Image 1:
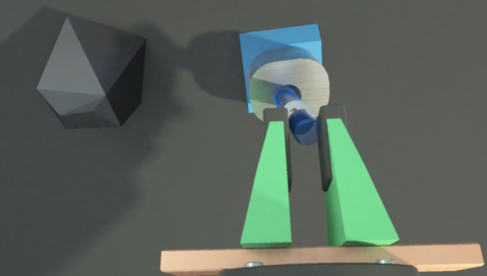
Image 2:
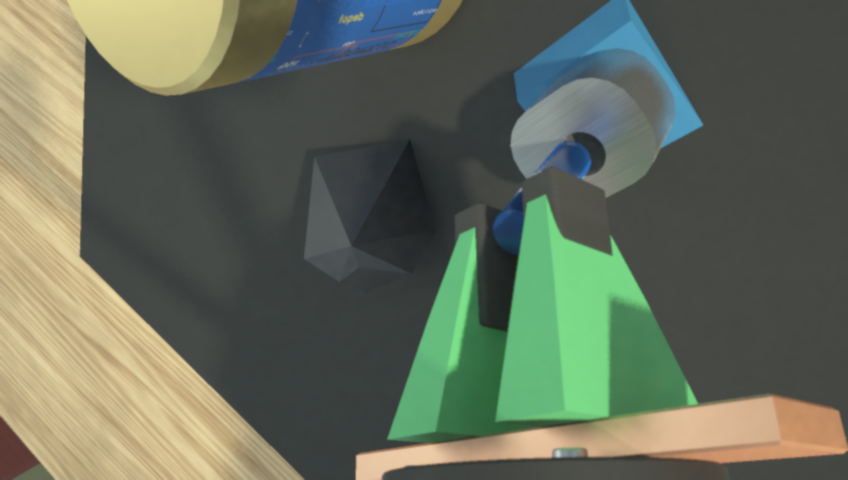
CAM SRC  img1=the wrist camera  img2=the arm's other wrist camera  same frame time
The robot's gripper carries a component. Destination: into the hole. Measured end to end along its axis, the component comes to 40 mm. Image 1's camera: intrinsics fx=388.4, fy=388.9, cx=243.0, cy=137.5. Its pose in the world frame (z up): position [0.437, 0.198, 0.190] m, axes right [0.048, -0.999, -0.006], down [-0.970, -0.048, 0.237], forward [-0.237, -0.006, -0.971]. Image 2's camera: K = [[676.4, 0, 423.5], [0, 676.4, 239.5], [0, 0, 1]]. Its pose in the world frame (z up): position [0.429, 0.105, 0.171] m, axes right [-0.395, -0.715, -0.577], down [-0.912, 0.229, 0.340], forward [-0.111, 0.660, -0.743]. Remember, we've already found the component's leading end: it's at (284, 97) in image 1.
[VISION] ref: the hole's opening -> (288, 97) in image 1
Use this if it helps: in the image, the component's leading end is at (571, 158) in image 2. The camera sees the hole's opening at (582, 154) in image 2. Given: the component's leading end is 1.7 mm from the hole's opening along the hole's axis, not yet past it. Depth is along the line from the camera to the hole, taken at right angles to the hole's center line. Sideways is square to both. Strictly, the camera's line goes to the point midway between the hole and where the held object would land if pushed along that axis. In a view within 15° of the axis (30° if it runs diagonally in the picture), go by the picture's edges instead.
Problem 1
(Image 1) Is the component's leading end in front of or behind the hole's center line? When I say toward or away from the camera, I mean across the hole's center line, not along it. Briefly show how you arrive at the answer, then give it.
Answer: Image 1: leading end at (284, 97), hole at (288, 97)
Image 2: leading end at (571, 158), hole at (582, 154)
Let g be the gap along the axis, d the offset away from image 1's camera, and s the offset to the right in image 1
s ≈ -1.7 mm
In image 1 it looks -0.5 mm out along the axis: 0.35 g + 0.94 d + 0.01 s = -0.5
In image 2 it looks 2.1 mm out along the axis: 0.49 g + 0.11 d - 0.86 s = 2.1
Solving: g = 1.5 mm, d = -1.1 mm
Answer: In front
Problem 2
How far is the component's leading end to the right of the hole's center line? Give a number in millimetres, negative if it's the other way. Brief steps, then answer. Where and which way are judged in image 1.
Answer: Leading end at (284, 97), hole at (288, 97)
Gap along the axis ≈ 1.7 mm
Pushed straight in, it lands at (283, 96)
Its miss has a component of 3.9 px to the left
Scale that way ≈ 2.37 px/mm
Offset = 3.9 / 2.37 = 1.6 mm
Answer: -1.6
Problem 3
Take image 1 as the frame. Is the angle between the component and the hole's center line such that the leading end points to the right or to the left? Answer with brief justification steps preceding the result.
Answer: Leading end at (284, 97)
30 mm back along its center line: (300, 121)
If it were straight, that would be at (293, 125)
The difference has a component of 7.8 px to the right
At about 2.87 px/mm, that's 7.8 / 2.87 = 2.7 mm
Its tail end leans asin(2.7 / 30) = 5° that way, so its leading end points to the left
Answer: Left
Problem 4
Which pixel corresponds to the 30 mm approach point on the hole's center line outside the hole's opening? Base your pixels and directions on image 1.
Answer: (298, 124)
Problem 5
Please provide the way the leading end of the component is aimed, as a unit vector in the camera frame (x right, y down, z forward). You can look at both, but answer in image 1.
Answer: [-0.10, -0.38, 0.92]
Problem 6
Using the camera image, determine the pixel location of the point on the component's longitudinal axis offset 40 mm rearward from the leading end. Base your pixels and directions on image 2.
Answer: (517, 231)
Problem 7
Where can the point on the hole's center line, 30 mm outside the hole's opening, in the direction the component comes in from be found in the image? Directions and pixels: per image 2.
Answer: (538, 214)
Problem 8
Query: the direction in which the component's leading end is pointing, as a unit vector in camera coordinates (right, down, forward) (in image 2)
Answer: [0.43, -0.44, 0.79]
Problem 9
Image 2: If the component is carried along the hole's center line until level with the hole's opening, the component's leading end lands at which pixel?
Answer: (574, 155)
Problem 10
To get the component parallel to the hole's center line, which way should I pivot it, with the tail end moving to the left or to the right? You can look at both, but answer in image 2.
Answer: Left
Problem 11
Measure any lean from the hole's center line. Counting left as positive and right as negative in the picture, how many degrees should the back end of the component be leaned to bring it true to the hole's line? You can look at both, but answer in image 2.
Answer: 2°
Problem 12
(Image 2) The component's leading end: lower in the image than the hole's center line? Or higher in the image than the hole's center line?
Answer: Lower
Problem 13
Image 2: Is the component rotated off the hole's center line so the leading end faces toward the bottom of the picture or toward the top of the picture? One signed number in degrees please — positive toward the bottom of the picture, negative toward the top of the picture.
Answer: 5
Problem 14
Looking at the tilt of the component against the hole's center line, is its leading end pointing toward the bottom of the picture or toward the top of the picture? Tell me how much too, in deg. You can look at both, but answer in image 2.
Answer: Down, 5°
